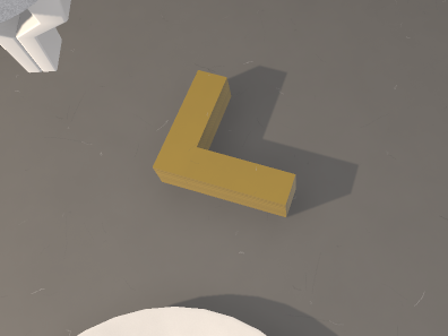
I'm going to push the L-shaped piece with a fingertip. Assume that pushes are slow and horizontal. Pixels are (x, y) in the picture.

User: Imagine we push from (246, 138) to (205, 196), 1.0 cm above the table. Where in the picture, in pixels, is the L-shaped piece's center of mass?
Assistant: (216, 153)

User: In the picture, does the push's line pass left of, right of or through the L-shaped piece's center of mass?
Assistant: Right of it

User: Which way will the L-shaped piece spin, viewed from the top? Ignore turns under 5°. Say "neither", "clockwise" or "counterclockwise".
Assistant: clockwise
